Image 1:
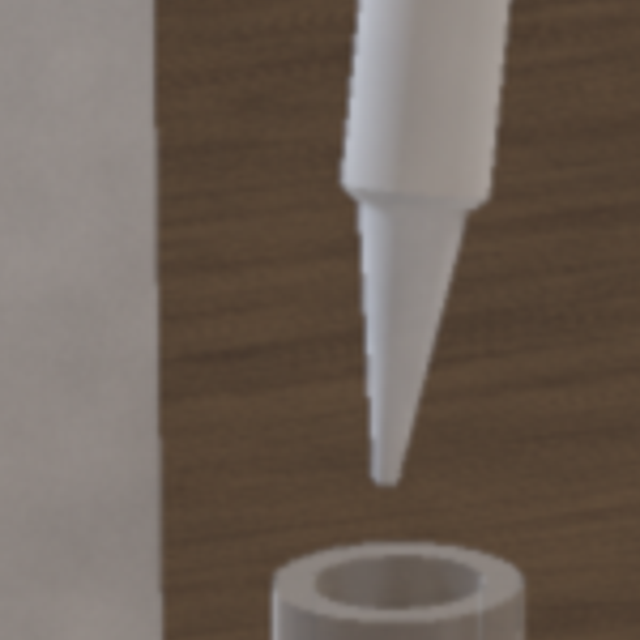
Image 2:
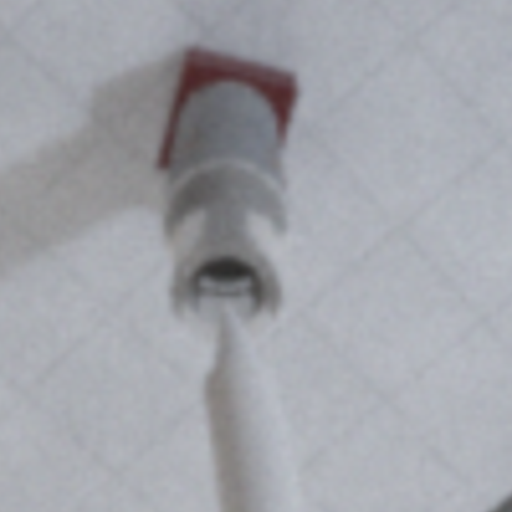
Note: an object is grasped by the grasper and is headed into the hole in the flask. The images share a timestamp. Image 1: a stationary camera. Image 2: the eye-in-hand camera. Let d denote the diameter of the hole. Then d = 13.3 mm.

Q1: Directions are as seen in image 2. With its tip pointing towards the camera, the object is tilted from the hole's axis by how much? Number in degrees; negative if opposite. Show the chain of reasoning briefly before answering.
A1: If it were straight, the object would be seen about 20° from end-on
It's seen about 34° from end-on
Its rear end leans 34 - 20 = 14° further from the camera, so its tip points nearer to the camera
=> +14
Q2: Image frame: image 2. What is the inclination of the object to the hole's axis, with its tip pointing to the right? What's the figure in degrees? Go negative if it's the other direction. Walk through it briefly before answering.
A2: Tip at x=226, y=303
50 mm back along its center line: x=261, y=510
If it were straight, that would be at x=224, y=439
The difference has a component of 38.1 px to the right
At about 7.62 px/mm, that's 38.1 / 7.62 = 5.0 mm
Its rear end leans asin(5.0 / 50) = 6° that way, so its tip points to the left
=> -6
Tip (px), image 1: x=385, y=483
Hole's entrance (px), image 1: x=397, y=582
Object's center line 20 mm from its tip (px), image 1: x=412, y=218
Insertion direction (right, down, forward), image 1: [0.04, 0.92, 0.40]
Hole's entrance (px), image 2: x=225, y=293
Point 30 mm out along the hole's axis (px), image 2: x=225, y=362
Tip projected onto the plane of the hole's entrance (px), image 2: x=226, y=287
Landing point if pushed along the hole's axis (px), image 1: x=385, y=585
